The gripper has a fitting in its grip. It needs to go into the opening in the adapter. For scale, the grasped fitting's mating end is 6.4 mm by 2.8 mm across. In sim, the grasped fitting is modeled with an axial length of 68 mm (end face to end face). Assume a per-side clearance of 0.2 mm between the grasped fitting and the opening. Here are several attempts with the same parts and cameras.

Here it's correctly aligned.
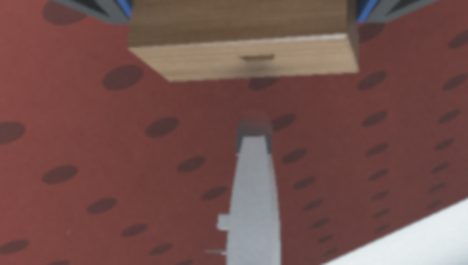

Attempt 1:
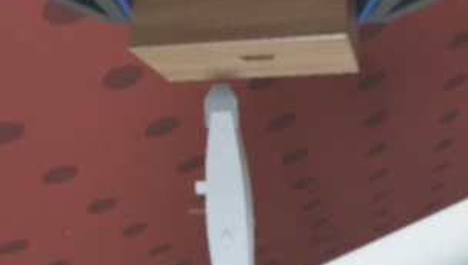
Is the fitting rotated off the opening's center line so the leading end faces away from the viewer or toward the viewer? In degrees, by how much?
Toward, 19°

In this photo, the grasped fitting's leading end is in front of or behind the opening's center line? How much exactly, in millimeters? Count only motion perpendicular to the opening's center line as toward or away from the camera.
Behind, 9 mm

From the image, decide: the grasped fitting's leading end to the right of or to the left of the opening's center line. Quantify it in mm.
Left, 7 mm

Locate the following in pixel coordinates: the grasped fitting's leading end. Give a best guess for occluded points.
(221, 83)

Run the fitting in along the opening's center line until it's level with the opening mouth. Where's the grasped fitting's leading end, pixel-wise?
(221, 70)

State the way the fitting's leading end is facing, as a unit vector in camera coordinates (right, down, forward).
[-0.07, -0.99, -0.09]

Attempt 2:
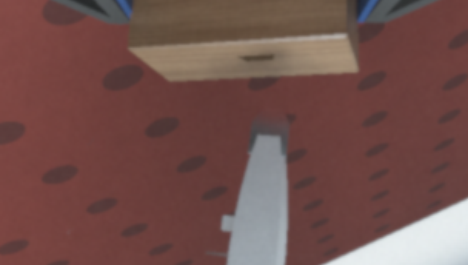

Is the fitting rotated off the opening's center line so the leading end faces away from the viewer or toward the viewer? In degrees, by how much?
Toward, 2°

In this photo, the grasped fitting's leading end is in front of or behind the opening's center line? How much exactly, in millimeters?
In front, 9 mm

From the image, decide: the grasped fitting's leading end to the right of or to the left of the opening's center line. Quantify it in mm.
Right, 3 mm

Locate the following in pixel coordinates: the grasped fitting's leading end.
(274, 106)

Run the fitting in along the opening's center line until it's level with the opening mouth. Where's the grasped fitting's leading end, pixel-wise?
(275, 42)

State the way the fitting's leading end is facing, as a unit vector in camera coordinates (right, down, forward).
[0.12, -0.97, 0.20]

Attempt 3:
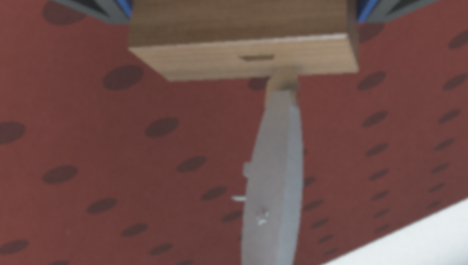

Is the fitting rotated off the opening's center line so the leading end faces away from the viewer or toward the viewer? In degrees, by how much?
Away, 6°

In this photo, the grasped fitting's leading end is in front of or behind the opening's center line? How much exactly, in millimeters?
Behind, 5 mm

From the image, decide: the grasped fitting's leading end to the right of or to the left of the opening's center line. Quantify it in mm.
Right, 6 mm

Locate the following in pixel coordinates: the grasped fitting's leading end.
(287, 68)

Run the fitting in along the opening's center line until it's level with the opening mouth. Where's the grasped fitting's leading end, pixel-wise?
(287, 66)

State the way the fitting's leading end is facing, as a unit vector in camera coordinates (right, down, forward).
[0.12, -0.93, 0.34]

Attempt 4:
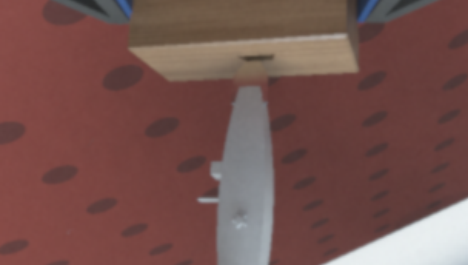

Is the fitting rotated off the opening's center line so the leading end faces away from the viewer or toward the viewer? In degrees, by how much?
Away, 7°

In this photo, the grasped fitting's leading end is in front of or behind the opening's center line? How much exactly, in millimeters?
In front, 1 mm

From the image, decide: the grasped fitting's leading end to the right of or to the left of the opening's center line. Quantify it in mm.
Left, 1 mm

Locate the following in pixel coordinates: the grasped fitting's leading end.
(253, 62)

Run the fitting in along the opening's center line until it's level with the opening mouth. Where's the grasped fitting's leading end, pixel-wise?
(253, 55)

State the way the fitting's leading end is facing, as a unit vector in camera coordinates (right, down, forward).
[0.06, -0.93, 0.35]

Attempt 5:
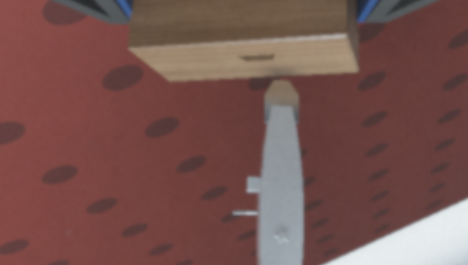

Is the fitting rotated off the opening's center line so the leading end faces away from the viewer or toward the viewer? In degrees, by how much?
0°

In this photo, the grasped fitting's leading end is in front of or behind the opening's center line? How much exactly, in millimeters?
Behind, 7 mm

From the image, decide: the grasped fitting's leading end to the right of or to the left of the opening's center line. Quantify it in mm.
Right, 4 mm

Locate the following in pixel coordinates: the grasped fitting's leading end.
(281, 81)

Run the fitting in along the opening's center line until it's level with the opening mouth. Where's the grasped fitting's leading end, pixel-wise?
(281, 69)

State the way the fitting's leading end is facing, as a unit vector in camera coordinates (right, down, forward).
[0.03, -0.97, 0.24]

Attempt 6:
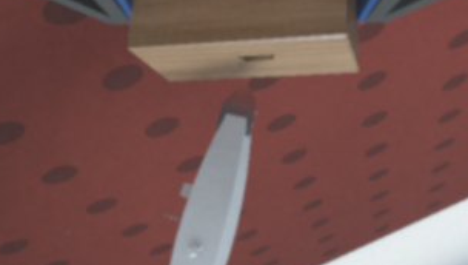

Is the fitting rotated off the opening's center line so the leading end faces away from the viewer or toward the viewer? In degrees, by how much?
Toward, 3°

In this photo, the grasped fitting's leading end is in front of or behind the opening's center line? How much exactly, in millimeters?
In front, 1 mm

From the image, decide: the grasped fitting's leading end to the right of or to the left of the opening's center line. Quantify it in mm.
Left, 2 mm

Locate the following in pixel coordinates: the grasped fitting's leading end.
(246, 90)

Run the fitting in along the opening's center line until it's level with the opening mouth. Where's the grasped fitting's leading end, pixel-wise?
(247, 55)

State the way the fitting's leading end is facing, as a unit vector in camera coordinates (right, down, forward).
[0.27, -0.95, 0.18]

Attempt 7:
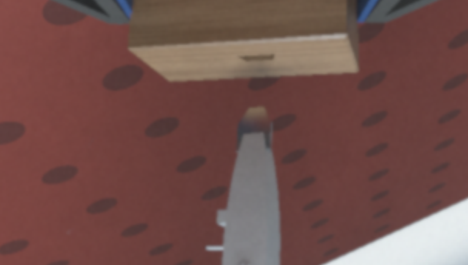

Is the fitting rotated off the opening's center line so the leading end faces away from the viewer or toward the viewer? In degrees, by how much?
Away, 7°

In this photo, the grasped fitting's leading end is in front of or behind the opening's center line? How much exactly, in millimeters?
Behind, 2 mm

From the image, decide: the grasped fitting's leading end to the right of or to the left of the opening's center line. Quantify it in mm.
0 mm

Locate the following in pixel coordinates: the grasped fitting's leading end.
(257, 108)

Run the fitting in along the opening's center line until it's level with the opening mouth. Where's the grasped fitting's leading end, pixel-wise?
(258, 61)

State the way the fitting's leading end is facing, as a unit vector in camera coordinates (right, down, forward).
[0.05, -0.93, 0.35]
